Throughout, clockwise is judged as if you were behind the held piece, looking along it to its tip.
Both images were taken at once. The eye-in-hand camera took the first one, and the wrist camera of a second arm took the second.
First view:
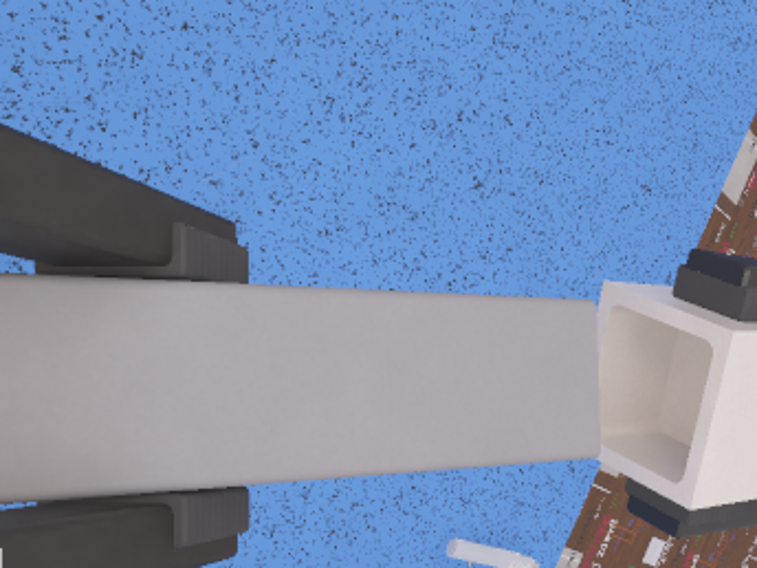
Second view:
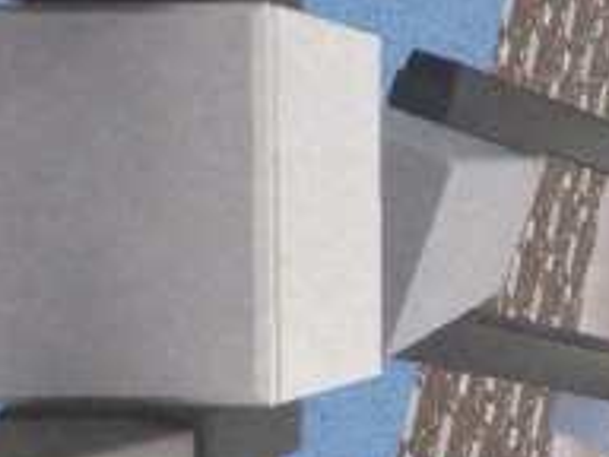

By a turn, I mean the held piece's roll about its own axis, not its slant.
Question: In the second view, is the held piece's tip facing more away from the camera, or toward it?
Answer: toward
